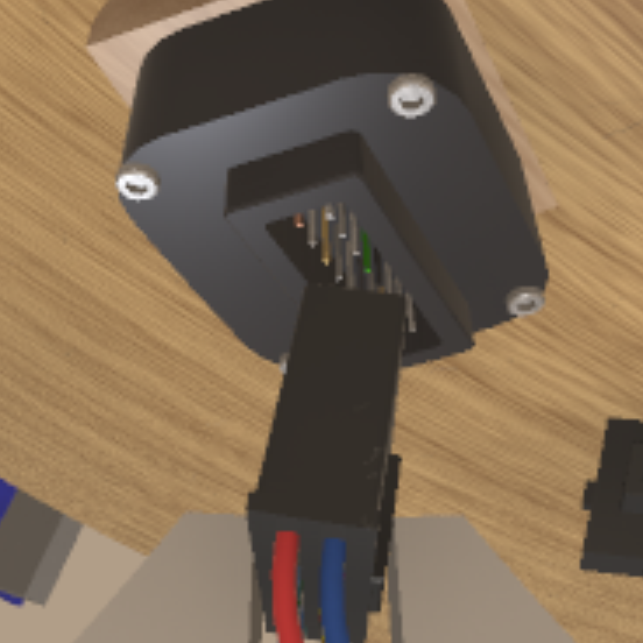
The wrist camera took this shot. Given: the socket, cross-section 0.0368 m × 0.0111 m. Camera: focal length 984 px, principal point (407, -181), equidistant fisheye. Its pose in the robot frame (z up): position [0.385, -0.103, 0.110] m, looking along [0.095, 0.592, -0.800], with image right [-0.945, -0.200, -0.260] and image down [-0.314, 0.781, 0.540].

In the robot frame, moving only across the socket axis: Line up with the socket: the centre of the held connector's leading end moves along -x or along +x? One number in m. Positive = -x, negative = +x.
+0.0034
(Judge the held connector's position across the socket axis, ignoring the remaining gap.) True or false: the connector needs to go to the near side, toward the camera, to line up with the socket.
False
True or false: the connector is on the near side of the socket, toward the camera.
True
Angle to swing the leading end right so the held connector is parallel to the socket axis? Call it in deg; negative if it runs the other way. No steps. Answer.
-11
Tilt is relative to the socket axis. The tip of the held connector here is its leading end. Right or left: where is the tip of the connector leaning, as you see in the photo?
right
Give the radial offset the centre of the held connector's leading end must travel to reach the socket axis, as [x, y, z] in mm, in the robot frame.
[-3.4, 7.2, 0.5]
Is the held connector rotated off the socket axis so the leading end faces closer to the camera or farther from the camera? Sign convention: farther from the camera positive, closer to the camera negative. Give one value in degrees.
+1
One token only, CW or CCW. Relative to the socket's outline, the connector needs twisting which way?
CCW
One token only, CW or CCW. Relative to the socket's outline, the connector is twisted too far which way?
CW
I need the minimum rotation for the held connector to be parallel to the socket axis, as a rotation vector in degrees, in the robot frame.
[1, -11, -2]
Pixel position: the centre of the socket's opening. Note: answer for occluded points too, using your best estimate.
(360, 291)
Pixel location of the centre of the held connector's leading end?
(352, 377)
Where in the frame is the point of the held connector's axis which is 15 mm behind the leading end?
(332, 486)
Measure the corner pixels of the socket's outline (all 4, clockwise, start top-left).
(261, 224), (343, 200), (444, 344), (374, 363)
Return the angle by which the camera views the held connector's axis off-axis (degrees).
58
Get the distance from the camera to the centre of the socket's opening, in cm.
13.8 cm
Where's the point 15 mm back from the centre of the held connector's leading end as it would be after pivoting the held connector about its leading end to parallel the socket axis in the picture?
(359, 488)
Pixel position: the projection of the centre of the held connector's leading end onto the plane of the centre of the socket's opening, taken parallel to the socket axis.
(345, 257)
